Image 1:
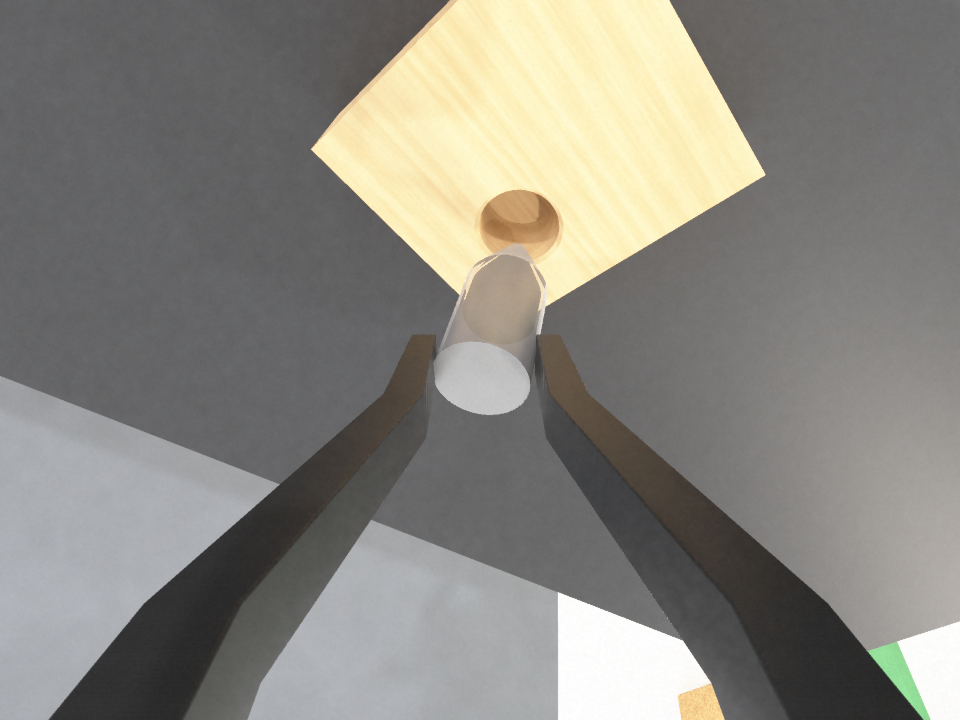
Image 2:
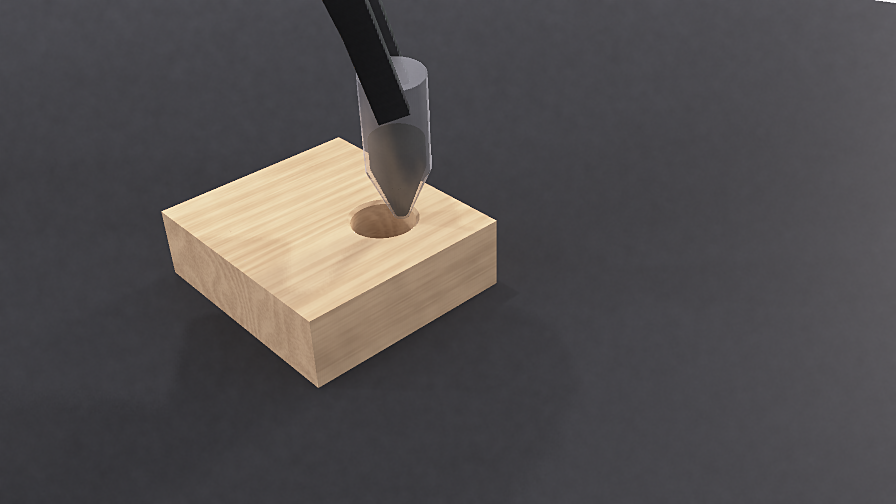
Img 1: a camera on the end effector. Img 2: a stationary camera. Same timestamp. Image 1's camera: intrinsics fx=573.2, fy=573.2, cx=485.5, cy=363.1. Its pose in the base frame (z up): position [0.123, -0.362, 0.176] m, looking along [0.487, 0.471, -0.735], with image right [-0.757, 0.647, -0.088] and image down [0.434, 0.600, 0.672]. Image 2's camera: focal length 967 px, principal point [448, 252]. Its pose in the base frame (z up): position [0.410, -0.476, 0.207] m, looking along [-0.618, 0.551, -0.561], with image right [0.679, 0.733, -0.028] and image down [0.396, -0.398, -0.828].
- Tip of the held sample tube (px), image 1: [517, 251]
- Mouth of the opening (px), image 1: [518, 229]
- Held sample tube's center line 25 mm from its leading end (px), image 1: [503, 301]
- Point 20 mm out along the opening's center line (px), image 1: [515, 267]
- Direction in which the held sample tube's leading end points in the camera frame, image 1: [0.19, -0.66, 0.73]
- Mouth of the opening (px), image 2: [383, 218]
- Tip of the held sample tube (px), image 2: [401, 214]
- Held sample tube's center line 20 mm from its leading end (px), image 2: [398, 167]
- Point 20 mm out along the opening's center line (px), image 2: [379, 168]
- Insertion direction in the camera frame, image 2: [0.03, 0.83, 0.56]
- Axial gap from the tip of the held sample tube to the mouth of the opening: 1 mm
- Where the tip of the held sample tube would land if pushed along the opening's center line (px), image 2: [401, 217]
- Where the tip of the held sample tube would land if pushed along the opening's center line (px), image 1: [517, 249]
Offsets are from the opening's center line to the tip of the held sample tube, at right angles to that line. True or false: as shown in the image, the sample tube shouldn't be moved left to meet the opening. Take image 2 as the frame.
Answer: False
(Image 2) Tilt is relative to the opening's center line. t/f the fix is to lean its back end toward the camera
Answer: false
